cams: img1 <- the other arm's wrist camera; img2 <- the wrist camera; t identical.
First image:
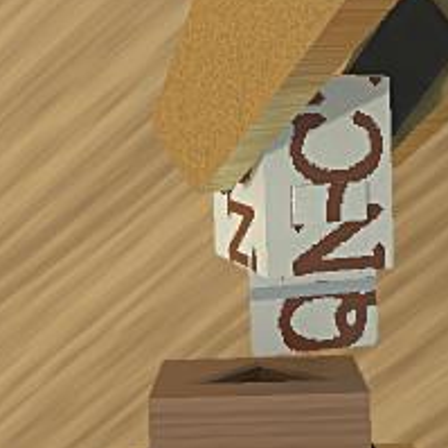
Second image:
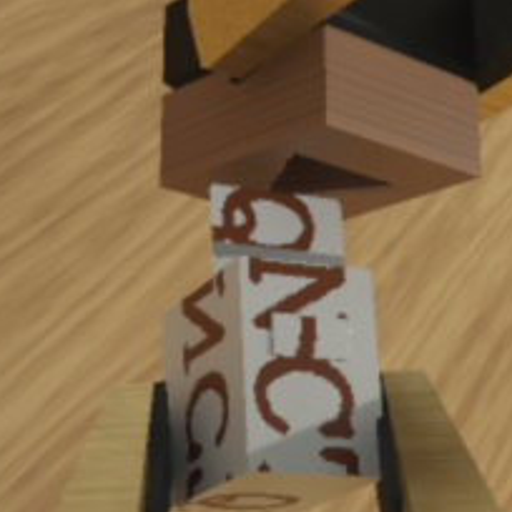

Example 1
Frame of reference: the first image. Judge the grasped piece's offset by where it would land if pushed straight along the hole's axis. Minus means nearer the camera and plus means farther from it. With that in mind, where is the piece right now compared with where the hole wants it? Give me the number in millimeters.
+4.1 mm

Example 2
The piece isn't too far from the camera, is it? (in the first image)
Yes, it is.

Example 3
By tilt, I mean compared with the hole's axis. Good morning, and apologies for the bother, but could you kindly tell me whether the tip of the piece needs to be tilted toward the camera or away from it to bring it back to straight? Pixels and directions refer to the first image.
Toward

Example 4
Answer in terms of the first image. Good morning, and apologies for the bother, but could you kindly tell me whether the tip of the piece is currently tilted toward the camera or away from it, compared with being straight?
Away

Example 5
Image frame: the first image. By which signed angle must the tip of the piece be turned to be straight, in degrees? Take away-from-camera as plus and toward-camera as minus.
-4°

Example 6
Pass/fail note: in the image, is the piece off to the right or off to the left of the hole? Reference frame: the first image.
Off to the right

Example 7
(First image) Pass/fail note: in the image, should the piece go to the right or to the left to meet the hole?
To the left

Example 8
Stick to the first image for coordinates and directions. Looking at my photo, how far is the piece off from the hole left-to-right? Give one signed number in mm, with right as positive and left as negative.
+5.4 mm
